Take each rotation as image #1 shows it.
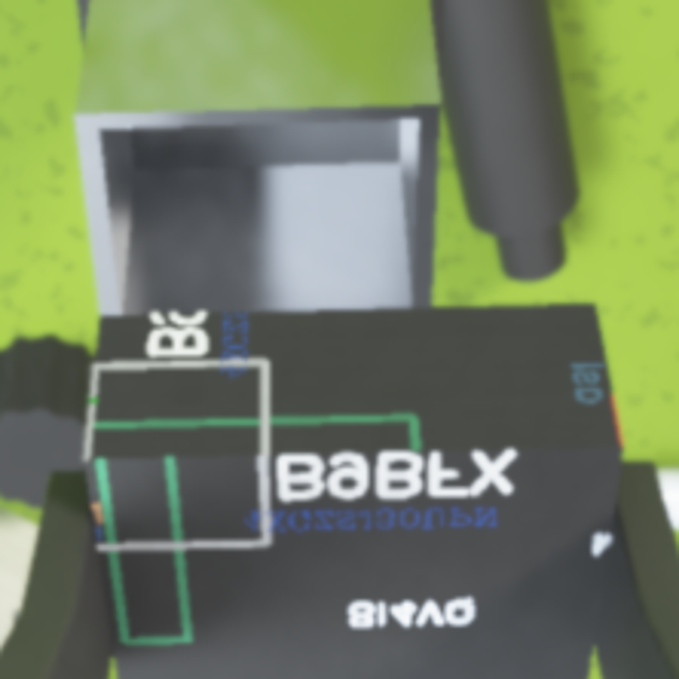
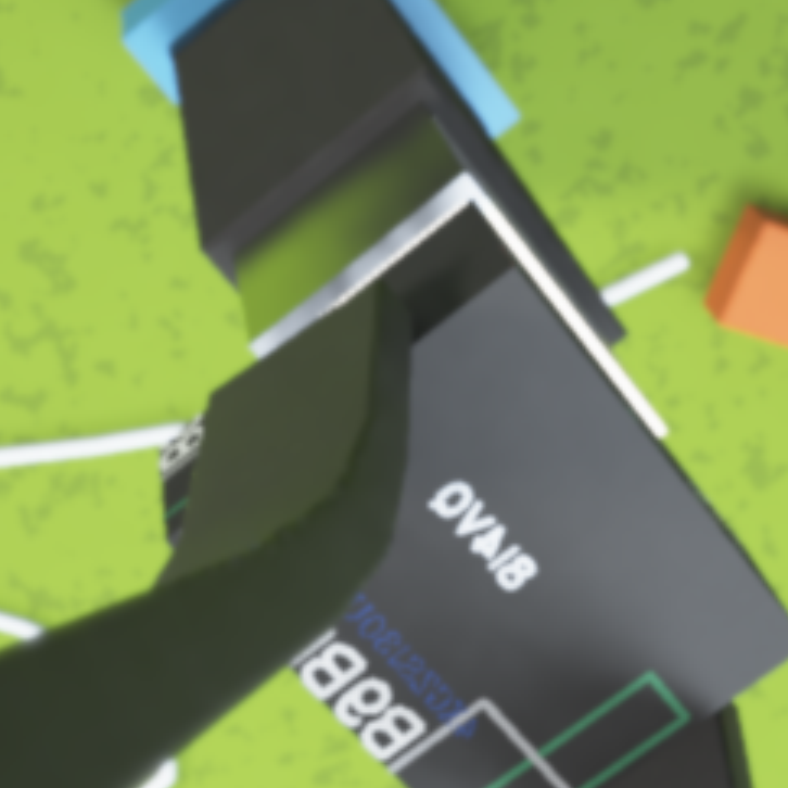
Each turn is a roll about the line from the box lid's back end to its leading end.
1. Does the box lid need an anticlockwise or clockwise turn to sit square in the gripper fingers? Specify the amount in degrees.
0 degrees
